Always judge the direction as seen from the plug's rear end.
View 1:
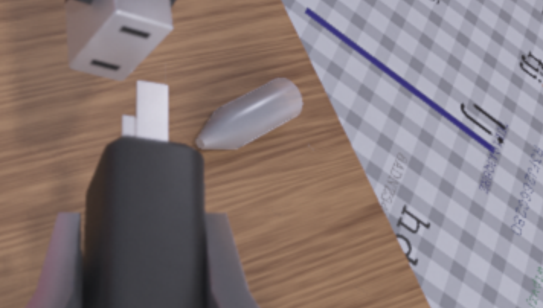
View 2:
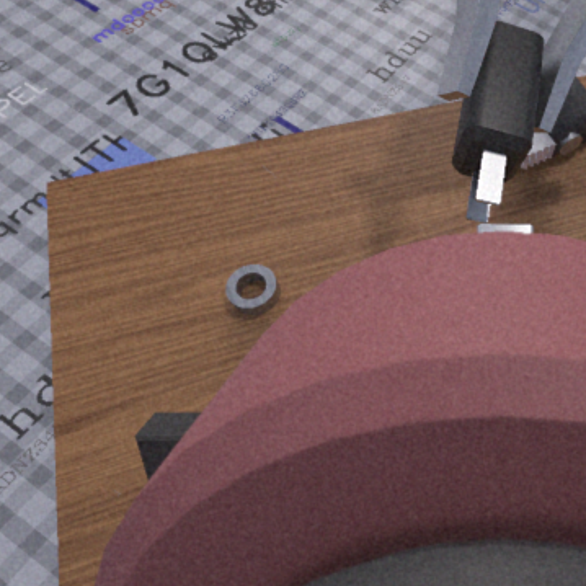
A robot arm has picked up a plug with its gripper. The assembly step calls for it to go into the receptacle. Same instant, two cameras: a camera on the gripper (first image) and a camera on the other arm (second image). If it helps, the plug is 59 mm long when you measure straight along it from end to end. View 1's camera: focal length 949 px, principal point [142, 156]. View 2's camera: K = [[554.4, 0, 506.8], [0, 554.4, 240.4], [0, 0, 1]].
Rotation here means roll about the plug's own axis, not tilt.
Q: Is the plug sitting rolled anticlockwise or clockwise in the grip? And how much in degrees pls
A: 14° clockwise

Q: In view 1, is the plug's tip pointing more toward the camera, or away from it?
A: away
